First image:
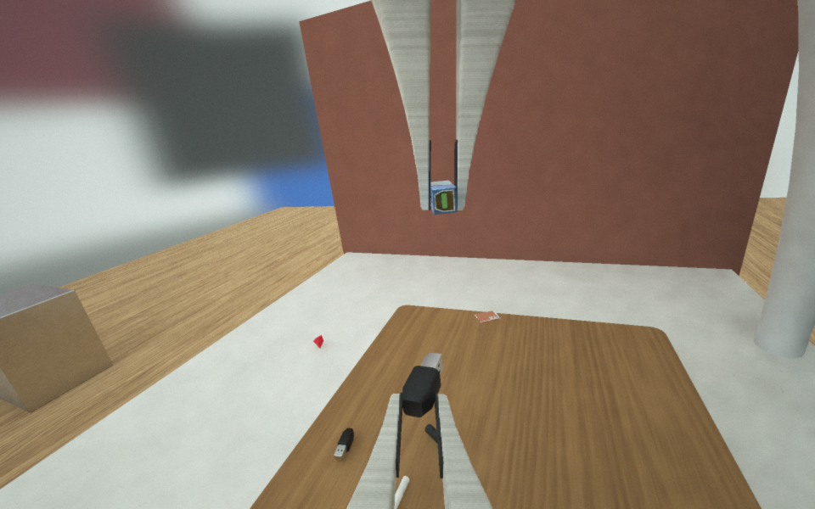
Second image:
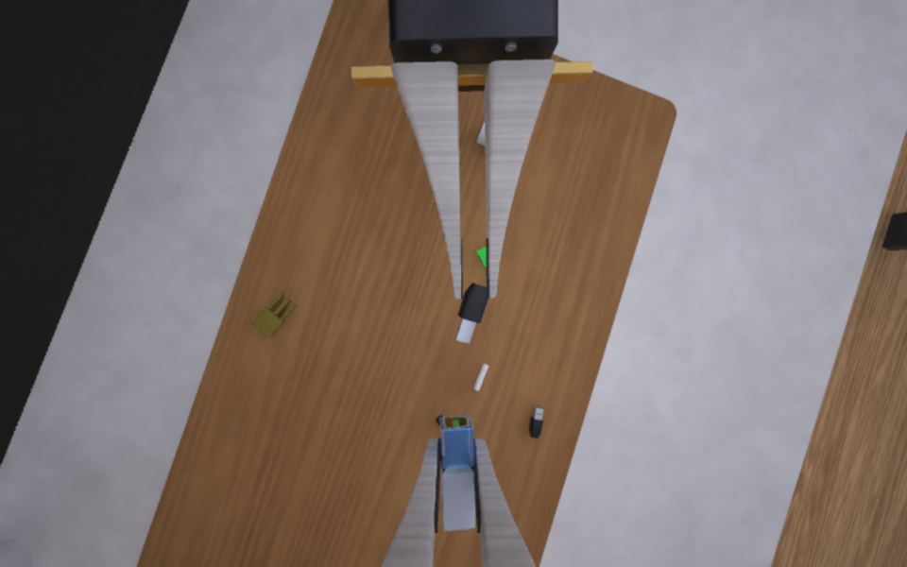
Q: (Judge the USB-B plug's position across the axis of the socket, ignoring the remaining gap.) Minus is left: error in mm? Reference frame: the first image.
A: -17 mm
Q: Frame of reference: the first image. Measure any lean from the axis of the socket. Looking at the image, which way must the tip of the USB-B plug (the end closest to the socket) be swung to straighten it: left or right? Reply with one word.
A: left
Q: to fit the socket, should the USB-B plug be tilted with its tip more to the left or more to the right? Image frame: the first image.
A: left
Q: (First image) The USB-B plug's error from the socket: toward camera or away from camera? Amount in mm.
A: Away from camera, 69 mm.
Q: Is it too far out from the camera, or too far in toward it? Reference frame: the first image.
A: Too far out from the camera, 69 mm.
